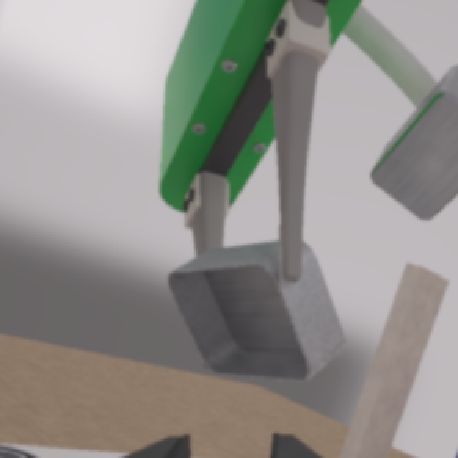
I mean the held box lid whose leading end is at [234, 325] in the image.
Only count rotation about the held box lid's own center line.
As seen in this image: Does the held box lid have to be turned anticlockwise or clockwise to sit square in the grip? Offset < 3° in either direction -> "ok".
anticlockwise
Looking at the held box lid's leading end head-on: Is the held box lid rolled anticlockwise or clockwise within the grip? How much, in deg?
28° clockwise
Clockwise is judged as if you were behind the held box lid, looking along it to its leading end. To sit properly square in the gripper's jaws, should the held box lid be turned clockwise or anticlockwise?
clockwise
